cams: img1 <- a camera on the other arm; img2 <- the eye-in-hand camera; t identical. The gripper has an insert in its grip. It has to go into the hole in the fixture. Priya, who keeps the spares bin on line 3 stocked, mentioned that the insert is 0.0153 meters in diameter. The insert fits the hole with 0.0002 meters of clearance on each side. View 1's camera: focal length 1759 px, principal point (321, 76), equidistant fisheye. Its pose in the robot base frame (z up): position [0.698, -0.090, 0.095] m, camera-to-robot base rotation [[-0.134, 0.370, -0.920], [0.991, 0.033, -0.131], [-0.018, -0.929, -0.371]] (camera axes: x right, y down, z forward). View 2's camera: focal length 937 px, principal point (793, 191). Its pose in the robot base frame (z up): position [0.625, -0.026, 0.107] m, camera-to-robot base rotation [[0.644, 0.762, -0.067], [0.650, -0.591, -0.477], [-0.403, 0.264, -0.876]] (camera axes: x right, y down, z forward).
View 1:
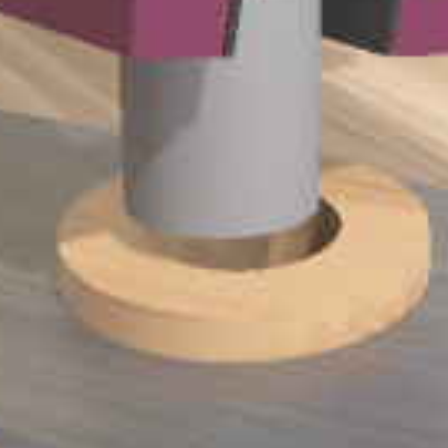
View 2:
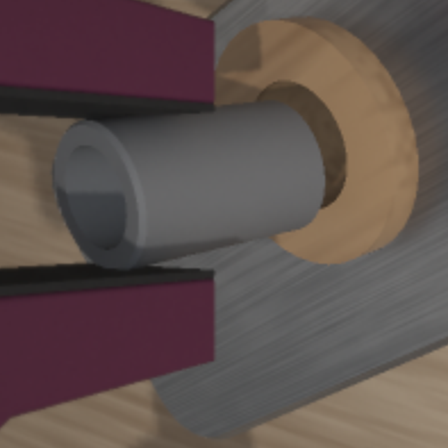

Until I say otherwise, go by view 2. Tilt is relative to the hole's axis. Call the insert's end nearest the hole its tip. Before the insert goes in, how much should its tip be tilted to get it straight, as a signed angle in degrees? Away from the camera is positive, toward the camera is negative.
+2°
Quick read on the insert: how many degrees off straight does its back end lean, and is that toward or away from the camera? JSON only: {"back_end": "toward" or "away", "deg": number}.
{"back_end": "away", "deg": 2}
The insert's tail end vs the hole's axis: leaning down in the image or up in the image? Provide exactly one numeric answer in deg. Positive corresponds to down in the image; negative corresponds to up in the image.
-5
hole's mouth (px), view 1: (242, 225)
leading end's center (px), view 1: (221, 202)
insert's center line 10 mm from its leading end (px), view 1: (219, 79)
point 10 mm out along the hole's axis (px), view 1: (238, 108)
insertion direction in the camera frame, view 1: [0.02, 0.93, 0.37]
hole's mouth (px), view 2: (297, 146)
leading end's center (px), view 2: (280, 165)
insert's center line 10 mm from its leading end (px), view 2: (193, 180)
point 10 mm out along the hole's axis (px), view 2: (218, 166)
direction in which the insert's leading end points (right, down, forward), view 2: [0.46, -0.18, 0.87]
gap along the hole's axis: 2.5 mm
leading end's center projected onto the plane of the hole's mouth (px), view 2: (299, 160)
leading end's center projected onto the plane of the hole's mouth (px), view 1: (222, 230)
